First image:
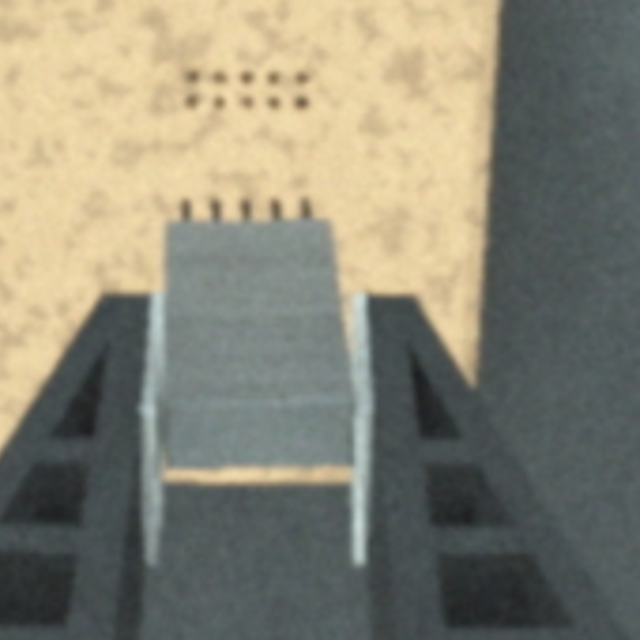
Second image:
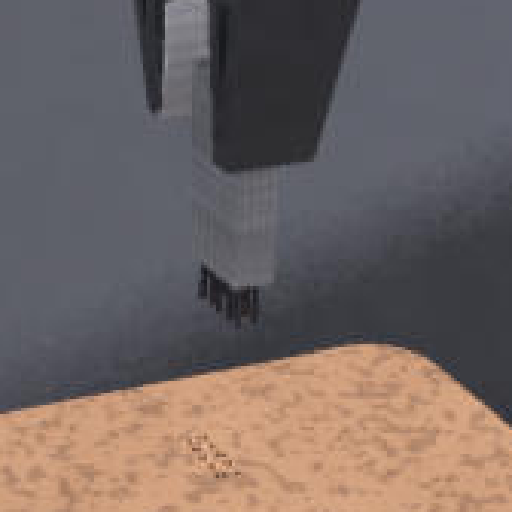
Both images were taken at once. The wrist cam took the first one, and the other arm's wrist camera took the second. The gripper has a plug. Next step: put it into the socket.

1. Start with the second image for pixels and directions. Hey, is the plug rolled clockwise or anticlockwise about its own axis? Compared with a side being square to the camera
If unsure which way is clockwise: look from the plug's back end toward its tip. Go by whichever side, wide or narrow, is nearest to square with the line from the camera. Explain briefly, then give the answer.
Across its tip, its midline runs from (217, 312) to (240, 307)
Square to the camera, that would run from (215, 309) to (241, 310)
So it's rolled about 28° anticlockwise
So: anticlockwise

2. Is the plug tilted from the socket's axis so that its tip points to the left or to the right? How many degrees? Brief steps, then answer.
Tip at (228, 309)
10 mm back along its center line: (231, 242)
If it were straight, that would be at (232, 243)
The difference has a component of 1.5 px to the left
At about 7.5 px/mm, that's 1.5 / 7.5 = 0.2 mm
Its back end leans asin(0.2 / 10) = 1° that way, so its tip points to the right
So: 1° right

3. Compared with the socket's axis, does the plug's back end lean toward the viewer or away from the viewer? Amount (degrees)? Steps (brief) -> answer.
Tip at (228, 309)
10 mm back along its center line: (231, 242)
If it were straight, that would be at (232, 243)
The difference has a component of 1.2 px away from the viewer
At about 3.19 px/mm, that's 1.2 / 3.19 = 0.4 mm
Its back end leans asin(0.4 / 10) = 2° that way, so its tip points toward the viewer
So: 2° away
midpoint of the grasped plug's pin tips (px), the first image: (245, 215)
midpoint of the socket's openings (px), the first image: (247, 90)
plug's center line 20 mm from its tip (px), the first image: (253, 336)
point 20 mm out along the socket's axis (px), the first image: (245, 188)
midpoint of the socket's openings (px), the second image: (212, 456)
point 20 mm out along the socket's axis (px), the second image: (219, 329)
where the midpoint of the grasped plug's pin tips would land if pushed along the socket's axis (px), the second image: (219, 454)
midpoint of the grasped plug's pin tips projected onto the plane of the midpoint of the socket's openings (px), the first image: (247, 102)
